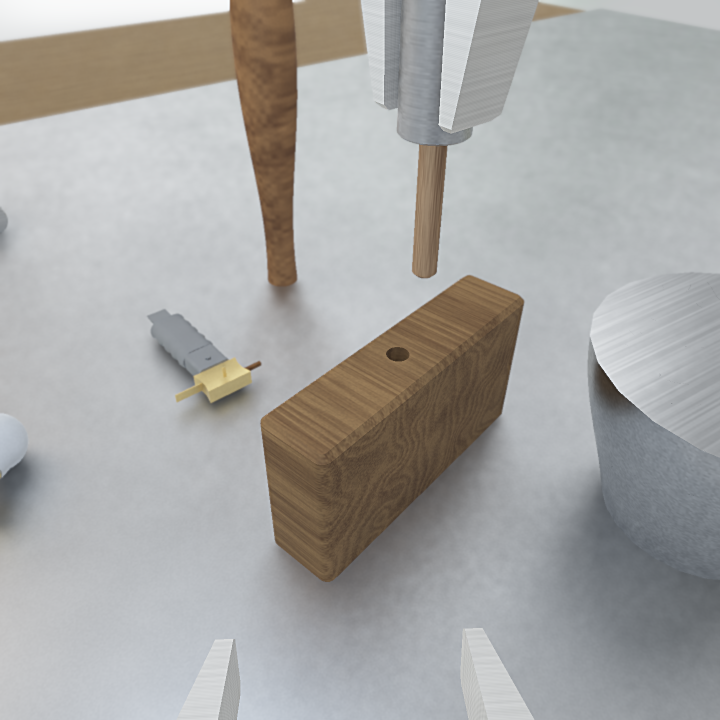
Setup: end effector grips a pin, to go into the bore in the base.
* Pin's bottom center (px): (424, 274)
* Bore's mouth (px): (397, 354)
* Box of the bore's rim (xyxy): [386, 347, 409, 361]
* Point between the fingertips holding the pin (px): (435, 114)
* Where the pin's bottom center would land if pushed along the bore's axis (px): (417, 356)
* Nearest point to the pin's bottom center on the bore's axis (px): (402, 271)
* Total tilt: 0.7°
